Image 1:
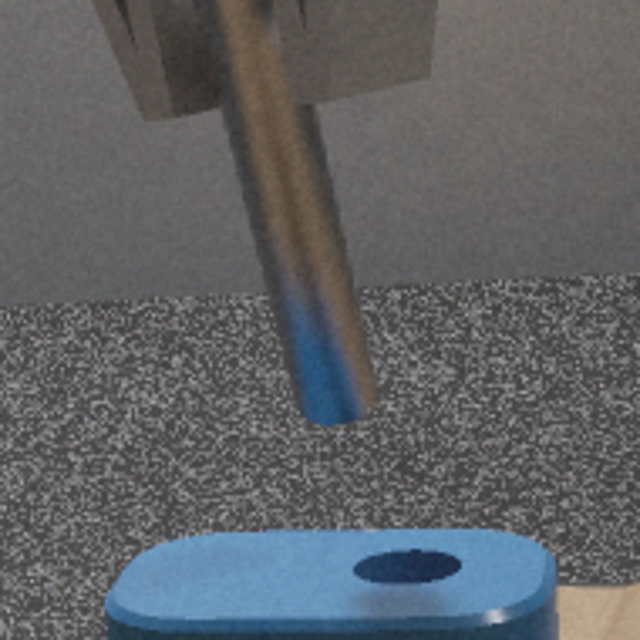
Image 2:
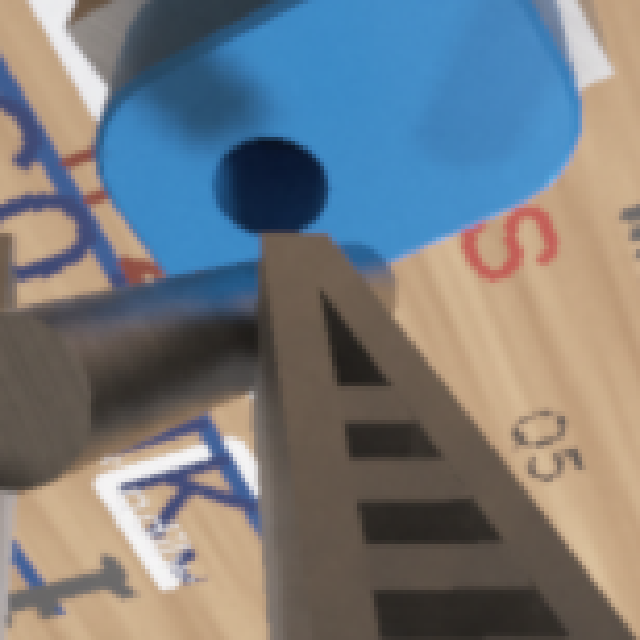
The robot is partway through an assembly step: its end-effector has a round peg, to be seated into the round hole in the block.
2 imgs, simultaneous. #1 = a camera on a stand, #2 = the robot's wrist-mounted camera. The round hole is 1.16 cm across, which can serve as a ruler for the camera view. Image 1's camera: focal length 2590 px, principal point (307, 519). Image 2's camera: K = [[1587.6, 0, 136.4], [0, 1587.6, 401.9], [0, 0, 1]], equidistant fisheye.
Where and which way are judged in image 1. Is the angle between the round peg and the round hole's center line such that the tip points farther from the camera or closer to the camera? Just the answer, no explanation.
Farther

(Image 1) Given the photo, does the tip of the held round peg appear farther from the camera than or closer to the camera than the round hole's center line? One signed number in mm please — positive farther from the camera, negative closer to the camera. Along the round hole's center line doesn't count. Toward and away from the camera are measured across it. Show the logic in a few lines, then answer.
Image 1: tip at (336, 393), round hole at (407, 567)
Image 2: tip at (348, 292), round hole at (270, 187)
Let g be the gap along the axis, d the offset away from image 1's camera, and s the offset to the right in image 1
s ≈ -6.5 mm
In image 1 it looks 18.7 mm out along the axis: 0.95 g + 0.32 d = 18.7
In image 2 it looks 8.0 mm across the axis (right is positive): 0.7 d - 0.71 s = 8.0
Solving: g = 18.1 mm, d = 4.8 mm
Answer: 4.8

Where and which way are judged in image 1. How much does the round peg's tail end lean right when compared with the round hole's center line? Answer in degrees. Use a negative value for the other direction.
-6

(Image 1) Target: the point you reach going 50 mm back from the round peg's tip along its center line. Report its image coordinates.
(248, 21)

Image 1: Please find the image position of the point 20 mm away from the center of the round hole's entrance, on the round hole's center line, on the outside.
(397, 383)

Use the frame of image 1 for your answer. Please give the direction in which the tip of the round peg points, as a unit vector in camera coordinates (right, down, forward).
[0.17, 0.64, 0.75]

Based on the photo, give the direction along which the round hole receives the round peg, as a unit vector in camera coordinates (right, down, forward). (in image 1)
[0.06, 0.95, 0.30]

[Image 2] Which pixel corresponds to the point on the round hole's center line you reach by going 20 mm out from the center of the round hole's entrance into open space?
(256, 304)

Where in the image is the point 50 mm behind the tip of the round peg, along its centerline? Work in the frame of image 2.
(139, 359)

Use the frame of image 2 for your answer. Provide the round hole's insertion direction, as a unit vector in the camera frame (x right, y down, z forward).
[0.13, -0.63, 0.77]

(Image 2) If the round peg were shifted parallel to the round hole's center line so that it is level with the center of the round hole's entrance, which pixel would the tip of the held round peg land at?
(352, 187)

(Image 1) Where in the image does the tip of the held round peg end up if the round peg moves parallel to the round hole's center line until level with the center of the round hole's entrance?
(345, 556)

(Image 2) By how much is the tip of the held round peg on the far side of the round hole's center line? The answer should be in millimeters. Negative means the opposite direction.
-0.8

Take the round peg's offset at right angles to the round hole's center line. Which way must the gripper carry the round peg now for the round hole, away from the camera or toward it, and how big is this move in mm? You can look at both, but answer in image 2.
Away from the camera, 0.8 mm.

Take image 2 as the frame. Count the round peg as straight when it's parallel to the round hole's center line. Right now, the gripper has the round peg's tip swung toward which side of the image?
Right

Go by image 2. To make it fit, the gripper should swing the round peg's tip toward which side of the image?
Left
